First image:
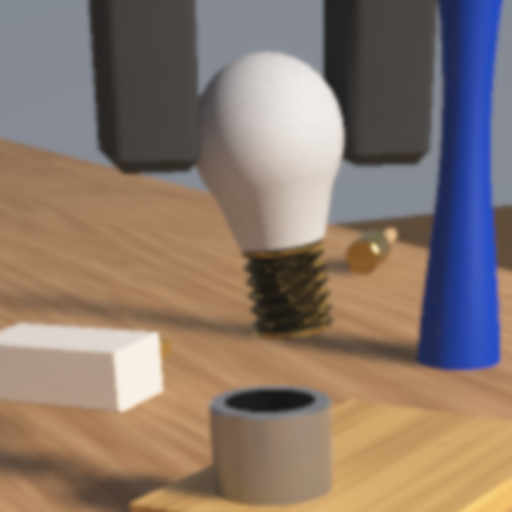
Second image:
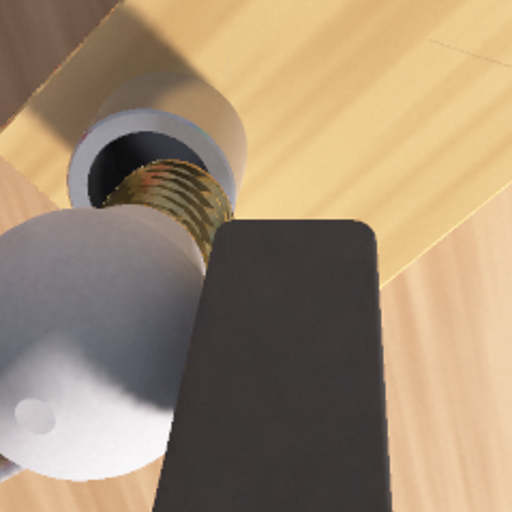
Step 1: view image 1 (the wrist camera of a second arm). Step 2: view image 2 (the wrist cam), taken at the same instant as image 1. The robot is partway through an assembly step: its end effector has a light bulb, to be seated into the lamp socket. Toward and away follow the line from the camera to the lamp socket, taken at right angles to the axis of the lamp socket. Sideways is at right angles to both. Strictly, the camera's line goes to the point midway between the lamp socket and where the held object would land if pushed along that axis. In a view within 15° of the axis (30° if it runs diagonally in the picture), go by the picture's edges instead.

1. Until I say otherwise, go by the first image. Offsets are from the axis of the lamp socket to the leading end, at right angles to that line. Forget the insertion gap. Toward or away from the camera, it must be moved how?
Toward the camera
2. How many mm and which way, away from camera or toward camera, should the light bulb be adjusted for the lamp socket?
3.0 mm toward the camera.
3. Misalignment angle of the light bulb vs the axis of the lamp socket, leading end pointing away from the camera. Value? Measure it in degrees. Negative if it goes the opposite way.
0
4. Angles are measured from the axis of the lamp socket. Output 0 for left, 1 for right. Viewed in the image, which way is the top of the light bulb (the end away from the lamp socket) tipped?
0
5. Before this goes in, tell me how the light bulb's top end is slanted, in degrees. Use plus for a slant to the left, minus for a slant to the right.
+7°
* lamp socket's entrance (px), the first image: [269, 400]
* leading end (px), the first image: [293, 330]
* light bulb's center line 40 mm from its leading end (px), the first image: [256, 61]
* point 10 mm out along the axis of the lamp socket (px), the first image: [267, 339]
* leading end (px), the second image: [175, 215]
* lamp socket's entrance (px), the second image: [150, 192]
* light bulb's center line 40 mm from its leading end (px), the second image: [40, 410]
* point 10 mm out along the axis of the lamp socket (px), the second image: [134, 227]
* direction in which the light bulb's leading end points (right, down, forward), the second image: [0.17, -0.45, 0.88]
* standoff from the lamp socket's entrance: 10.8 mm
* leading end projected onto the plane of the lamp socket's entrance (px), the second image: [189, 178]
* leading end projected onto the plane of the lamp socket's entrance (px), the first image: [295, 395]
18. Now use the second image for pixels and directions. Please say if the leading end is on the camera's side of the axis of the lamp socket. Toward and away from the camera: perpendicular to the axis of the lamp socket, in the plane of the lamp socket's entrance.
yes
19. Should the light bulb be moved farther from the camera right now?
Yes
